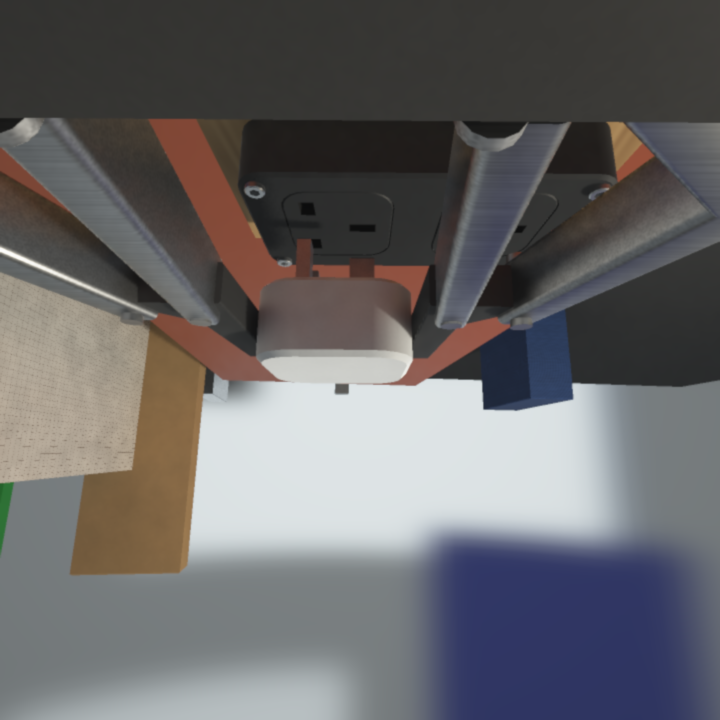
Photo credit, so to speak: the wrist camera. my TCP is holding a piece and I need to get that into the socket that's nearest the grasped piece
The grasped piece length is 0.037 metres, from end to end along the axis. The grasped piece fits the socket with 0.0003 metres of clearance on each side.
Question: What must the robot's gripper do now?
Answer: It's lined up and straight, so push it straight in.

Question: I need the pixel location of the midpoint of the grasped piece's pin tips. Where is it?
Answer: (339, 259)

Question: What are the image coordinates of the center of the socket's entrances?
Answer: (339, 227)

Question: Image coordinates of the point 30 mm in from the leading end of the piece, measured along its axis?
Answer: (337, 348)

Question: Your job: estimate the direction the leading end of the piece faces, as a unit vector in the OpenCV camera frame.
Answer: [0.01, -0.98, 0.22]

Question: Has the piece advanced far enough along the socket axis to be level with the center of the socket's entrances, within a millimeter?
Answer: No

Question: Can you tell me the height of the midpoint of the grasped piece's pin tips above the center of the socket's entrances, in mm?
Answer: 11.4 mm

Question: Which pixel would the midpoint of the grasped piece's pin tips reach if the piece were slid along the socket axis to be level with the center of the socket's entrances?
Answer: (340, 227)
